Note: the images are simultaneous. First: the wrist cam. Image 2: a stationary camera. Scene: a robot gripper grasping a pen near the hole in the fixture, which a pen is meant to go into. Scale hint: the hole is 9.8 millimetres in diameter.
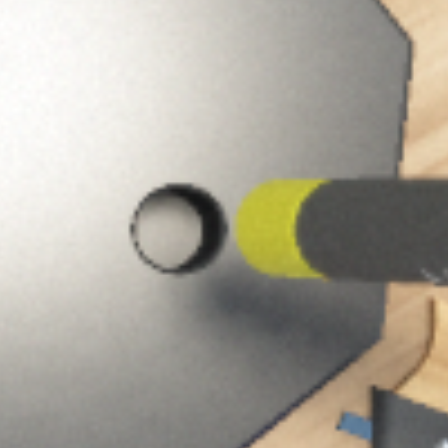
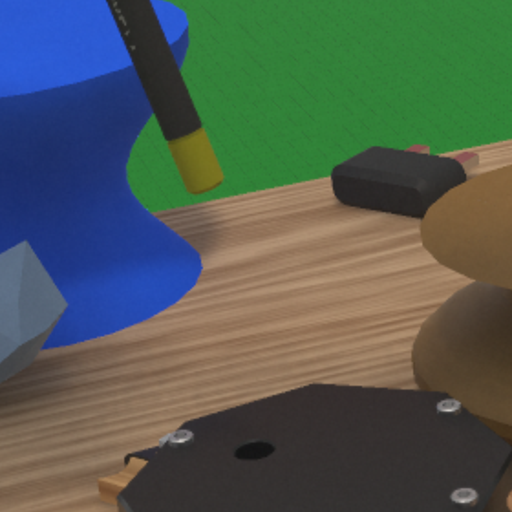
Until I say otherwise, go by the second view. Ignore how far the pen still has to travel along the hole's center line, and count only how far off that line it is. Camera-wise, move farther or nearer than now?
Nearer
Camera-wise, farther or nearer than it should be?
Farther
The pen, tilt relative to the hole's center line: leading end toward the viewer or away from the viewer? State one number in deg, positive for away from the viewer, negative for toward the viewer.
-7.2
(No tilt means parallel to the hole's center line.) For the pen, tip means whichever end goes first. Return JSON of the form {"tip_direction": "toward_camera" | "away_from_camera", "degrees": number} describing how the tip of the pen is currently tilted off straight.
{"tip_direction": "toward_camera", "degrees": 7.2}
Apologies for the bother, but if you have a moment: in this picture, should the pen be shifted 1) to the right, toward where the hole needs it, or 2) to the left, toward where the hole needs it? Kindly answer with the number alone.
1
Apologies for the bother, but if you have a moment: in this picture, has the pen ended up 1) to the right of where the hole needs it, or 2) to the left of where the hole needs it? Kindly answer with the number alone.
2
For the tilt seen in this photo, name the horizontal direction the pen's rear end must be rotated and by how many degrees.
Right, 14.3°
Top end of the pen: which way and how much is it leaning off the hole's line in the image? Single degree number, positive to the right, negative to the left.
-14.3°
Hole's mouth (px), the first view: [179, 229]
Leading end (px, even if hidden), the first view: [278, 227]
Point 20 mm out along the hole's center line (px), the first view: [196, 226]
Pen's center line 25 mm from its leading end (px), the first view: [396, 230]
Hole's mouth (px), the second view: [254, 449]
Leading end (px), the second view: [207, 187]
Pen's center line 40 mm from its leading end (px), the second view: [140, 28]
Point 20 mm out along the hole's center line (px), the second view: [243, 376]
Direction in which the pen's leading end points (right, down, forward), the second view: [0.34, 0.89, 0.28]
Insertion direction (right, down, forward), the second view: [0.08, 0.92, 0.38]
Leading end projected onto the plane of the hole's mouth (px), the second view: [244, 447]
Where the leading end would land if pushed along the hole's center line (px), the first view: [203, 234]
